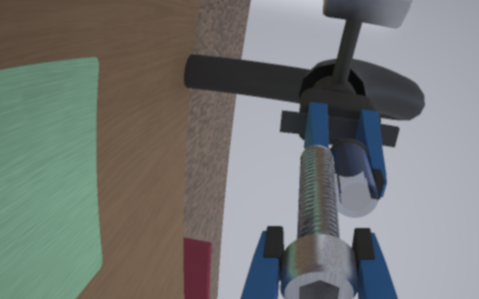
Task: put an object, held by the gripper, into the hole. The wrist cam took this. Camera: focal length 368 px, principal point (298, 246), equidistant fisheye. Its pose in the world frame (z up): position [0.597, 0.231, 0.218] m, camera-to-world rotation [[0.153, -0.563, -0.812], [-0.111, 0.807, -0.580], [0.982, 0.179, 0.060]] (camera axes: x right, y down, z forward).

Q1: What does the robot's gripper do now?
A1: Tilt the object's tail end 6 degrees closer to the camera, pivoting on its tip. Move the object 17.0 mm right and 29.1 mm farther from the camera. Then guide it straight in.
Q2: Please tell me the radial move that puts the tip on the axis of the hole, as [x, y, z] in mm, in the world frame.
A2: [-21.2, 4.7, 25.8]
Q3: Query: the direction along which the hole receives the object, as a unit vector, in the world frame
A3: [-0.26, -0.96, -0.04]
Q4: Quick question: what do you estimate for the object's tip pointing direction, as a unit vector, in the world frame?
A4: [-0.16, -0.98, -0.06]
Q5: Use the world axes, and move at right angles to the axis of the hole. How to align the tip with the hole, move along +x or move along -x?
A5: -x
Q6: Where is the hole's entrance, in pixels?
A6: (356, 199)
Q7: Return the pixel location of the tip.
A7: (316, 158)
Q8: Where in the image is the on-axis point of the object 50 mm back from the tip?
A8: (318, 230)
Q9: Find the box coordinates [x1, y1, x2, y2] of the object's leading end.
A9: [301, 145, 331, 171]
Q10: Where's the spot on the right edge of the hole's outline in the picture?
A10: (372, 197)
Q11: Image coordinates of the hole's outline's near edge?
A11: (354, 185)
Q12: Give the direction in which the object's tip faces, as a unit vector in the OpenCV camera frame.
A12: [0.03, -0.71, 0.70]
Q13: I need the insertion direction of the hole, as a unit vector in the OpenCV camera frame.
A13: [0.03, -0.64, 0.77]
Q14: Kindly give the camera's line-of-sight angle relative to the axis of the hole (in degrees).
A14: 33 degrees
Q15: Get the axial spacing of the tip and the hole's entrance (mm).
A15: 5.3 mm
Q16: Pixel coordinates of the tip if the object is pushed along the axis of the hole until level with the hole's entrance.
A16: (316, 153)
